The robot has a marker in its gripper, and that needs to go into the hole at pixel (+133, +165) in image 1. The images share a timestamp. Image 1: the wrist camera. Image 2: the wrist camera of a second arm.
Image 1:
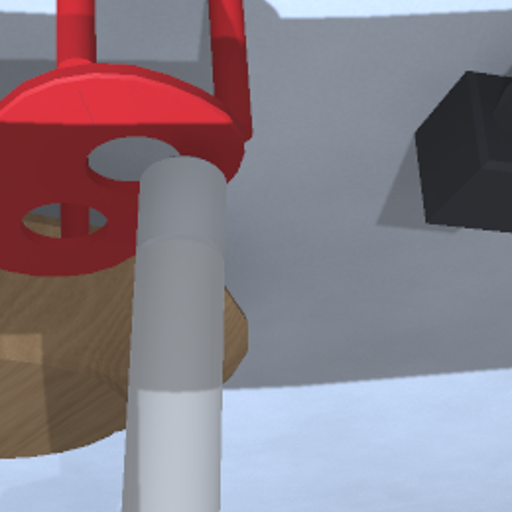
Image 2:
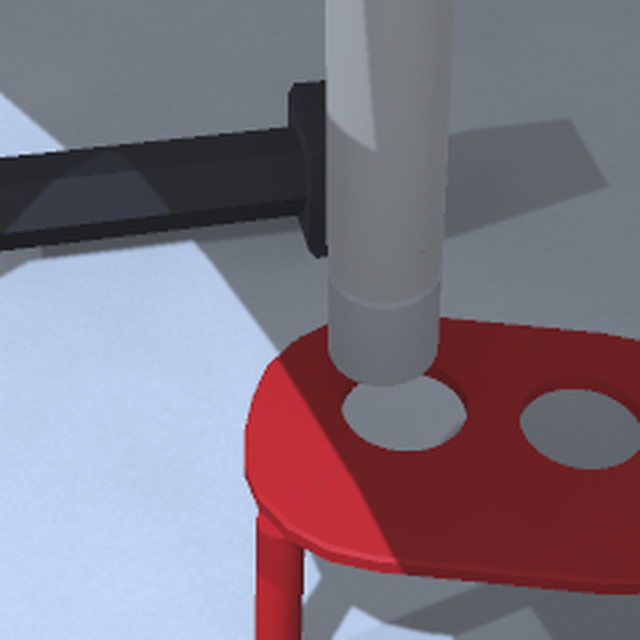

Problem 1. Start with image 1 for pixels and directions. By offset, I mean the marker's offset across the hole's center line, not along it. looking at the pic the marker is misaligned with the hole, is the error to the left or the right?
to the right

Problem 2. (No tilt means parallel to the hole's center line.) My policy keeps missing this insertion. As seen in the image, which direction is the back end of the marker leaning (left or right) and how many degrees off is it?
Left, 4 degrees

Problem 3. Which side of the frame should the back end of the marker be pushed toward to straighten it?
Right

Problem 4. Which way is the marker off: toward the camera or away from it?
Away from the camera, 1.3 mm.

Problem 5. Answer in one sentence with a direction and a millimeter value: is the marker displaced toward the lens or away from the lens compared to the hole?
It is displaced 1.3 mm away from the lens.

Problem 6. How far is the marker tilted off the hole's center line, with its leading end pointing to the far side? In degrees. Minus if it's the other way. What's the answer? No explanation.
5

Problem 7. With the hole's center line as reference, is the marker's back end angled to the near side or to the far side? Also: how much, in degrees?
Near side, 5°

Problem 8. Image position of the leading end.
[183, 178]

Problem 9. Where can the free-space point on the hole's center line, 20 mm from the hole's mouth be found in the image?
[138, 295]

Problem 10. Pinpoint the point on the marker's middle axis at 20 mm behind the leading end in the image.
[178, 302]

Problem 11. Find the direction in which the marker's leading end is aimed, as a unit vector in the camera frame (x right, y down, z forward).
[0.05, -0.93, 0.36]

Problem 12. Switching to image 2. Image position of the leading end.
[382, 349]

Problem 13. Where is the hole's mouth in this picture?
[404, 404]

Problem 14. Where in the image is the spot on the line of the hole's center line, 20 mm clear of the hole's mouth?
[415, 260]

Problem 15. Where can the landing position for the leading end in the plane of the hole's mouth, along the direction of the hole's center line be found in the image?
[382, 361]

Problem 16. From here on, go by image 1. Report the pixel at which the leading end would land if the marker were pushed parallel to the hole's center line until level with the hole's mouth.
[182, 168]
